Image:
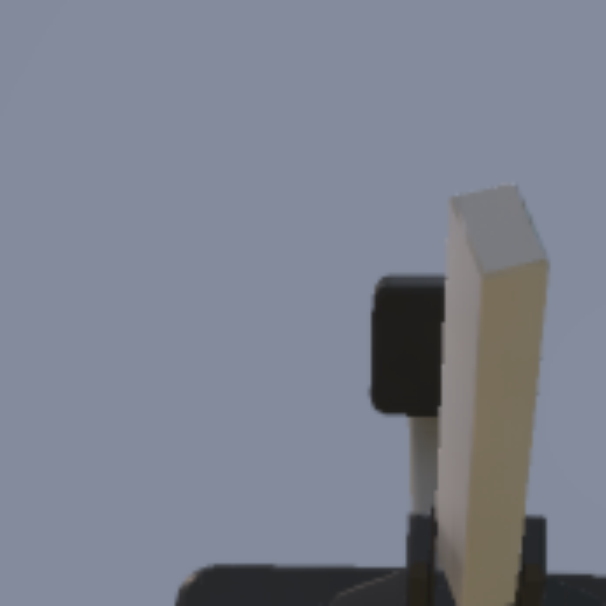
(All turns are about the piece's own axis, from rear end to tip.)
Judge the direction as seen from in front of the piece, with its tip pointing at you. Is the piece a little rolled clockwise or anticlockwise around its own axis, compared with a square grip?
Anticlockwise
